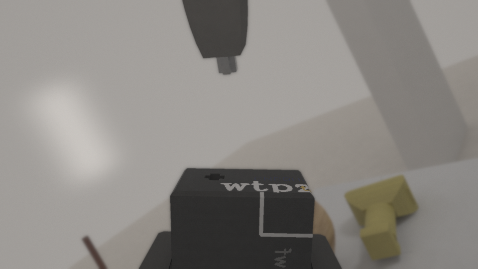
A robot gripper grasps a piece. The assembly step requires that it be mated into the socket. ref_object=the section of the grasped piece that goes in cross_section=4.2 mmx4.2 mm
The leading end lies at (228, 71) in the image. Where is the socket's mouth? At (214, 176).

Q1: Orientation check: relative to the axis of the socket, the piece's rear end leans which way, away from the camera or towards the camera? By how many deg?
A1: Towards, 18°
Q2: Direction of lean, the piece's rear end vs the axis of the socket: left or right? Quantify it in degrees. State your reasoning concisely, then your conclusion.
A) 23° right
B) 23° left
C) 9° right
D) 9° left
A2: Leading end at (228, 71)
10 mm back along its center line: (221, 27)
If it were straight, that would be at (228, 26)
The difference has a component of 7.2 px left
At about 4.53 px/mm, that's 7.2 / 4.53 = 1.6 mm
Its rear end leans asin(1.6 / 10) = 9° that way, so its leading end points right
Answer: D
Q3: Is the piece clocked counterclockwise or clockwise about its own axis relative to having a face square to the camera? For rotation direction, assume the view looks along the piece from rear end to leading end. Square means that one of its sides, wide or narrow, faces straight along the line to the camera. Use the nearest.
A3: Clockwise
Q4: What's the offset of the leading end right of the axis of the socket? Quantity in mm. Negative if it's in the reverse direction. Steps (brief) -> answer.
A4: Leading end at (228, 71), socket at (214, 176)
Gap along the axis ≈ 25.5 mm
Pushed straight in, it lands at (227, 176)
Its miss has a component of 13.0 px right
Scale that way ≈ 4.06 px/mm
Offset = 13.0 / 4.06 = 3.2 mm
Answer: 3.2
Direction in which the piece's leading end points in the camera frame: [0.13, 0.86, 0.50]
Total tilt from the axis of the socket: 20°
